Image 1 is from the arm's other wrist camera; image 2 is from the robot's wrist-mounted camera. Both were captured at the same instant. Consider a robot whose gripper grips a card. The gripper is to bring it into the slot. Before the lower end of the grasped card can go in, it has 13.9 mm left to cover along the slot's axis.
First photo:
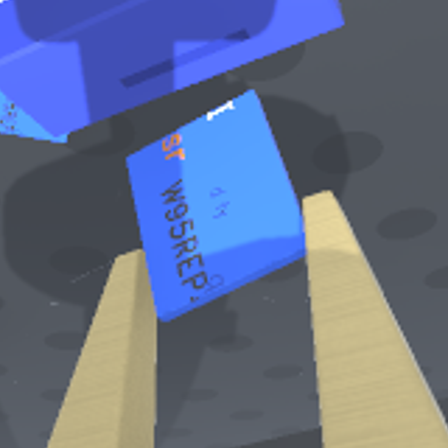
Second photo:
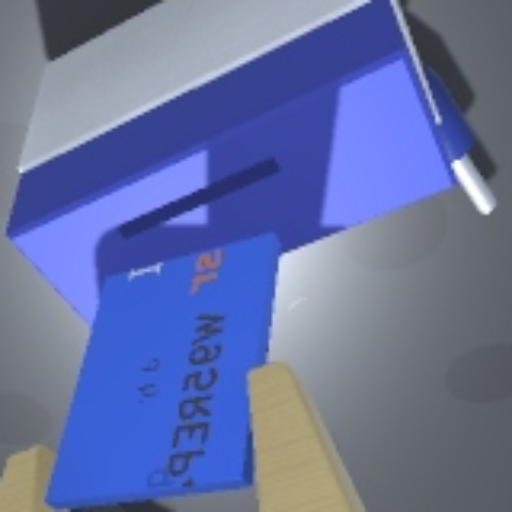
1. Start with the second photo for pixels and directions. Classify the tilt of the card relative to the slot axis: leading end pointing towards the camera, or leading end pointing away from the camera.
towards
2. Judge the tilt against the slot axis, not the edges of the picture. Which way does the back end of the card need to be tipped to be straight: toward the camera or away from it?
The back end needs to be tipped toward the camera.
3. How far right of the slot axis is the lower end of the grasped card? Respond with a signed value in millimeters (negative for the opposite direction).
-0.6
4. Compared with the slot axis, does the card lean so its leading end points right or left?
right
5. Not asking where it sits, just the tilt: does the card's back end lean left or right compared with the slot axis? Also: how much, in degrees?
8° left
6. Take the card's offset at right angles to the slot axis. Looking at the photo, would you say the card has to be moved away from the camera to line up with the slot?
Yes
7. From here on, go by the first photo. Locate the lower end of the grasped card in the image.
[190, 127]
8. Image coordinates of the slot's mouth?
[183, 59]
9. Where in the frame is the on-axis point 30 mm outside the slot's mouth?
[192, 205]
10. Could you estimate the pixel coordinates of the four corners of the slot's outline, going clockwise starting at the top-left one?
[118, 79], [244, 28], [250, 38], [126, 88]
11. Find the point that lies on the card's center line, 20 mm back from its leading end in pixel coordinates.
[216, 219]
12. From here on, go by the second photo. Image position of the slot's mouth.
[196, 199]
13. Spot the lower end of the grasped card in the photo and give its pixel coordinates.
[189, 260]
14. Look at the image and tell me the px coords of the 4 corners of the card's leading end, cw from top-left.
[106, 276], [273, 230], [281, 242], [115, 286]
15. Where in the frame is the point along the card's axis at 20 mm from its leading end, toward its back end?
[162, 396]
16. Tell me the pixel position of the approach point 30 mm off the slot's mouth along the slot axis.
[193, 362]
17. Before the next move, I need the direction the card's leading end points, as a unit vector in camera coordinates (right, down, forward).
[0.13, -0.81, 0.57]
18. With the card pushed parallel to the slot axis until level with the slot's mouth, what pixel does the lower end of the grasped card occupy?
[191, 192]
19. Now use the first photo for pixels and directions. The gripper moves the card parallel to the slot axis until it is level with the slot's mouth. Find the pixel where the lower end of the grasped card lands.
[186, 64]
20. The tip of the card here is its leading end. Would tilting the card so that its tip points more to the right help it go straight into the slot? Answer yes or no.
yes
